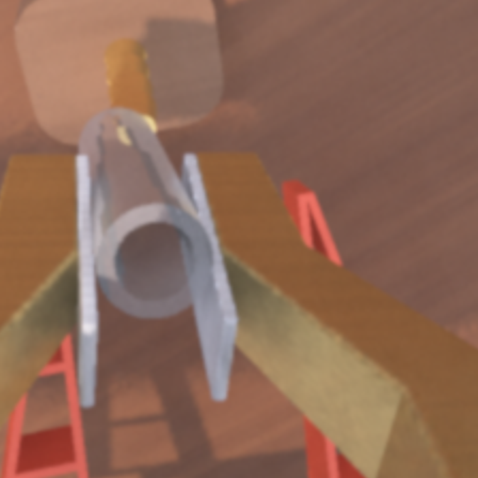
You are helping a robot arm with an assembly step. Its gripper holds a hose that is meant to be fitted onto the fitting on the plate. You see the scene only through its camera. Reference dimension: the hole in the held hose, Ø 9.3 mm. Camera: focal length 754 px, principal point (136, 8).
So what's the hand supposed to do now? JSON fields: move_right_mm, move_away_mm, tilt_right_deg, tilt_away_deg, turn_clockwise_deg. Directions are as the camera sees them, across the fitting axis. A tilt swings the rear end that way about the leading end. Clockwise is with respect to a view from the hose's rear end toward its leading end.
{"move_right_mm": 3.8, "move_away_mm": 1.7, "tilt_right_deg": -4, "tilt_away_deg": 20, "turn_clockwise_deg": 0}
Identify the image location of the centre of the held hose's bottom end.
(117, 145)
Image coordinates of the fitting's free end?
(136, 130)
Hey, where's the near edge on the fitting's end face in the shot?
(134, 114)
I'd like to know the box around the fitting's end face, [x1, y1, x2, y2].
[117, 114, 155, 145]
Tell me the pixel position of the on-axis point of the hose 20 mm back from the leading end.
(129, 183)
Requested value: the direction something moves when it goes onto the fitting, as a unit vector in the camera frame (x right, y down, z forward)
[-0.09, -0.44, 0.89]
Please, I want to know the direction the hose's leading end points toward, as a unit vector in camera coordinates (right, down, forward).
[-0.12, -0.10, 0.99]
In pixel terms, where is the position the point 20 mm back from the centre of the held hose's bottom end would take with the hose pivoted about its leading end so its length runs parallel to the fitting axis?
(126, 225)
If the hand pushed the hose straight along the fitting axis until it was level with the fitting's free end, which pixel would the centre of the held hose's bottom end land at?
(114, 125)
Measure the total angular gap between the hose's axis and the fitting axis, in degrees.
20
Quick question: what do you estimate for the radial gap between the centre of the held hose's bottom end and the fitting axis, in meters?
0.004
